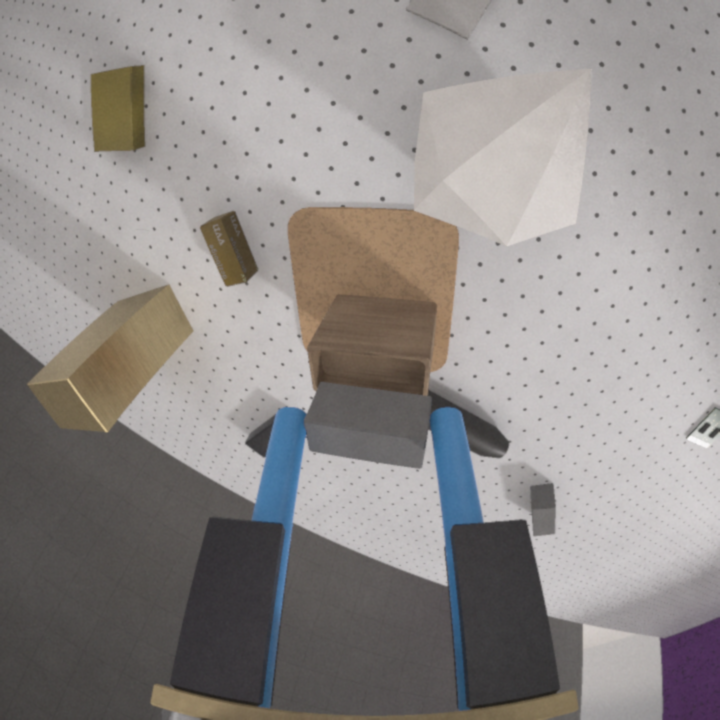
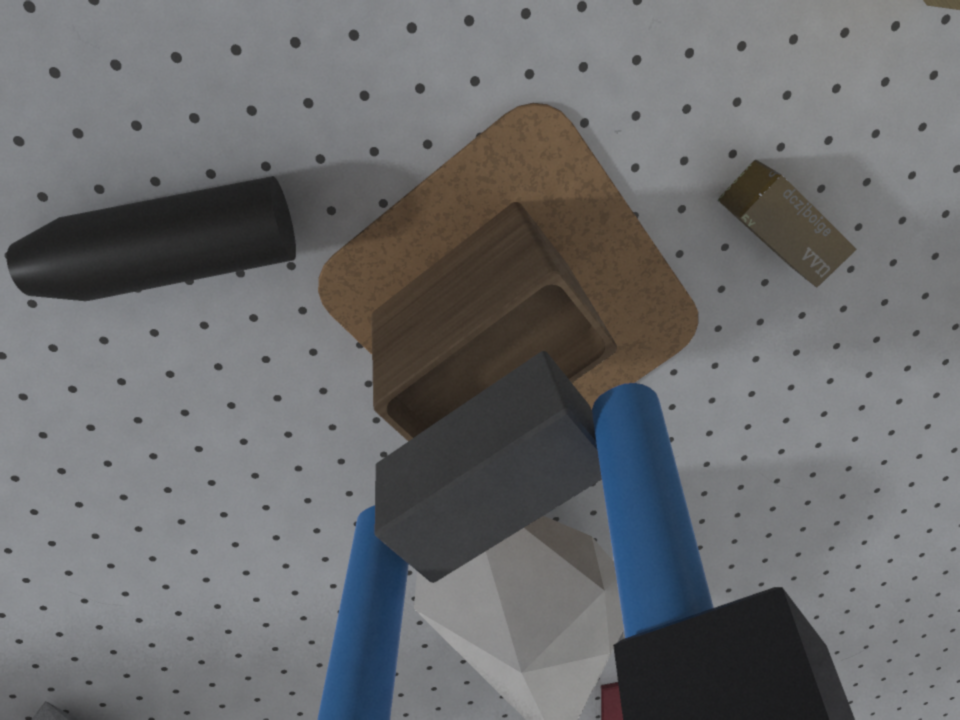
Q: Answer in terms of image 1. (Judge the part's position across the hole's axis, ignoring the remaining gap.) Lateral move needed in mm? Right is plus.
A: -6 mm
